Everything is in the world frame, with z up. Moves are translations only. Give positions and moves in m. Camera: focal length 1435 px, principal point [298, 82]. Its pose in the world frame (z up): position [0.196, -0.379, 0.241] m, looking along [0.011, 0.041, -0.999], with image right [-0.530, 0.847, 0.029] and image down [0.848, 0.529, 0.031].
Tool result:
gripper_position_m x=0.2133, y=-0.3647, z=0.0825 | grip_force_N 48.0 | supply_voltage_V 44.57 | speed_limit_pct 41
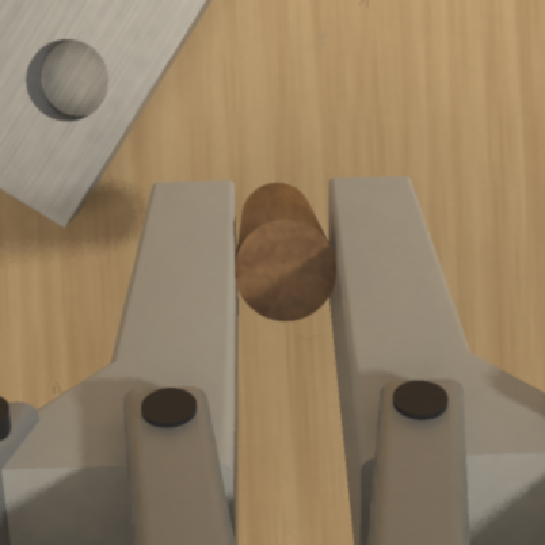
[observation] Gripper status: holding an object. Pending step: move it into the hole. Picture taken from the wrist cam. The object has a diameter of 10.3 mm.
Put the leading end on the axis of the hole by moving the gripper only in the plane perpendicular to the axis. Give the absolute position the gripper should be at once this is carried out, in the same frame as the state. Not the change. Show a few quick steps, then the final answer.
Now at x=0.2133, y=-0.3647, z=0.0825
Move by x=0.0004, y=-0.0375, z=0.0000
x: 0.2133 + 0.0004 = 0.2137
y: -0.3647 - 0.0375 = -0.4022
z: 0.0825 + 0.0000 = 0.0825
=> x=0.2137, y=-0.4022, z=0.0825
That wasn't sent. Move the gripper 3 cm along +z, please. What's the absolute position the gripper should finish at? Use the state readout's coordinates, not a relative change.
x=0.2133, y=-0.3647, z=0.1125
